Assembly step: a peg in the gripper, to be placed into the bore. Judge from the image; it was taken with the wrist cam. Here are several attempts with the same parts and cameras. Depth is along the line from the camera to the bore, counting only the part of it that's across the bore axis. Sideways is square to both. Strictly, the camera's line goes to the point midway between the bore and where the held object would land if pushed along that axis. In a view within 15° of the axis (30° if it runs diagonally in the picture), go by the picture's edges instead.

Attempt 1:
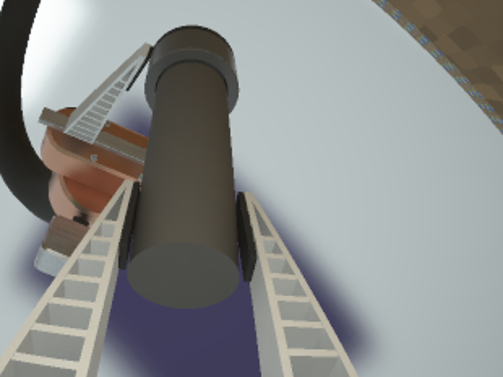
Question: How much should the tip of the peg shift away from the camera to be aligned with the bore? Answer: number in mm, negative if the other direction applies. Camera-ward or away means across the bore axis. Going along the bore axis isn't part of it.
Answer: 0.0

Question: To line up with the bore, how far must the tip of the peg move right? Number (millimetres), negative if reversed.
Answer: 0.0

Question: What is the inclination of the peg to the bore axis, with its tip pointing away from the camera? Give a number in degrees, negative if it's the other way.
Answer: 0
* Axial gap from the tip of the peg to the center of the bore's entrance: 1.8 mm

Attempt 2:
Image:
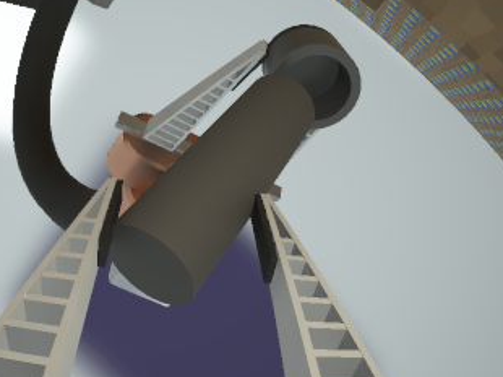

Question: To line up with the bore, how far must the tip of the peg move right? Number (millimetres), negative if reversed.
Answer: 17.0
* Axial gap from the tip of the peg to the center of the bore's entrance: 7.5 mm

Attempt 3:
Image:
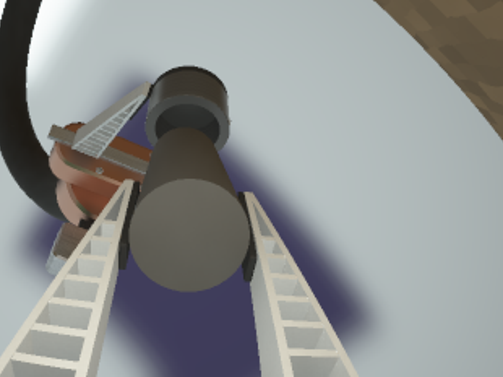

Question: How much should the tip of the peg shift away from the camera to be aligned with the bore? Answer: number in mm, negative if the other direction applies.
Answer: -2.4

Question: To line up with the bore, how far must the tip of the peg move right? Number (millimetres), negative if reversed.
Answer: 0.5

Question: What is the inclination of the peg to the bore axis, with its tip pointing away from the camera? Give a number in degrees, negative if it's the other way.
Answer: 31
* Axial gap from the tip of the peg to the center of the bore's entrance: 18.3 mm

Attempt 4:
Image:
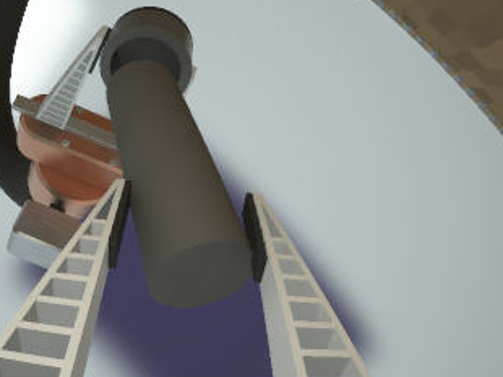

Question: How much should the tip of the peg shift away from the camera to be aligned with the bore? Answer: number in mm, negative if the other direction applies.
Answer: -4.5
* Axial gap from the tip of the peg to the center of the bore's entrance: 11.2 mm

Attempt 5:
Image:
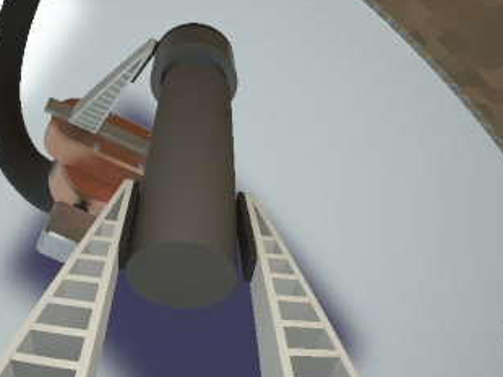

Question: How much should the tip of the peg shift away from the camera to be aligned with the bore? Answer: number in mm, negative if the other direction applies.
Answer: 4.7

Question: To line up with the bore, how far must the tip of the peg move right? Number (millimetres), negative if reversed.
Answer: -0.8

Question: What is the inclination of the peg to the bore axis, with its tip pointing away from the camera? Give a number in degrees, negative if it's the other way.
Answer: 0
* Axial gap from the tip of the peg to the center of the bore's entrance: 17.6 mm

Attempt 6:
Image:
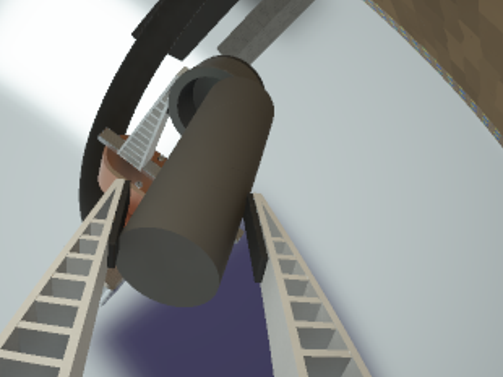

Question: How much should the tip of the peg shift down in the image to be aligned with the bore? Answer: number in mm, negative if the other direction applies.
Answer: 4.5

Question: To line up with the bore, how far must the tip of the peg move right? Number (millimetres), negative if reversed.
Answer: -14.4

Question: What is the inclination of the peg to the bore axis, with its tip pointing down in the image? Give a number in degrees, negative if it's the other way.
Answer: -8
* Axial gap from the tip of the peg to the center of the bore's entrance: 4.0 mm

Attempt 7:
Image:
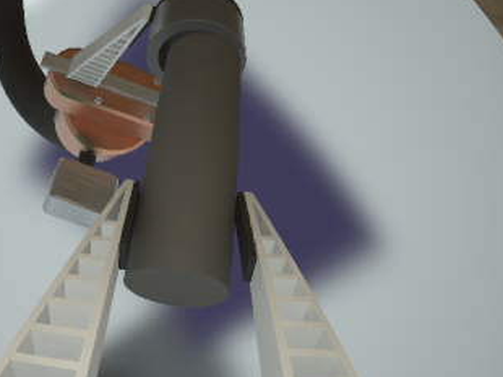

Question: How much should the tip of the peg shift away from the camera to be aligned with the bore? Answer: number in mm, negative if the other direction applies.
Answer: 0.9

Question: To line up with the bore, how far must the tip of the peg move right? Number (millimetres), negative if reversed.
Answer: -3.1
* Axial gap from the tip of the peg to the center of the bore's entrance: 2.2 mm

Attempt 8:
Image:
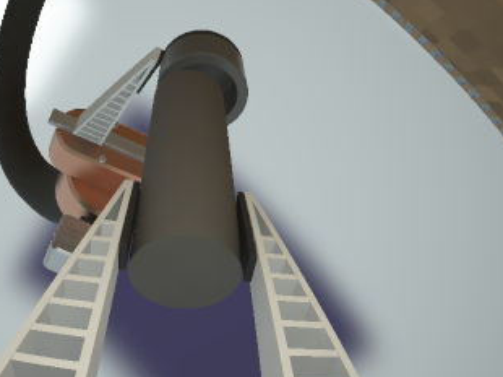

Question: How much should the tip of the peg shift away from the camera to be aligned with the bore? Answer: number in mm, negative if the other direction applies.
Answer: 0.4

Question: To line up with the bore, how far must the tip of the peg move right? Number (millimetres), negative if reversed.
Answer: 5.6

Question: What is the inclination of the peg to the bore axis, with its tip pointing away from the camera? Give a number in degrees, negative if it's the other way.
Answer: 3
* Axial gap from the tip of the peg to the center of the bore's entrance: 6.3 mm
